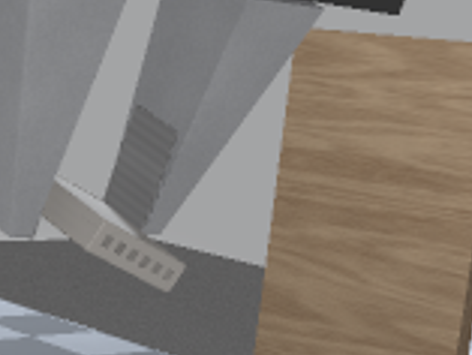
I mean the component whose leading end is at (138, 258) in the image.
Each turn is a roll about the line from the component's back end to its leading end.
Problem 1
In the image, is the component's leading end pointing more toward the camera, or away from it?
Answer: Toward
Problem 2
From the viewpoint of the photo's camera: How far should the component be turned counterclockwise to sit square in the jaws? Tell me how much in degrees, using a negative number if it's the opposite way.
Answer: 21.6
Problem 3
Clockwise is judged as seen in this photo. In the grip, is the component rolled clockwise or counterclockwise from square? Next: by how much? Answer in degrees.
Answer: Clockwise, 21.6°
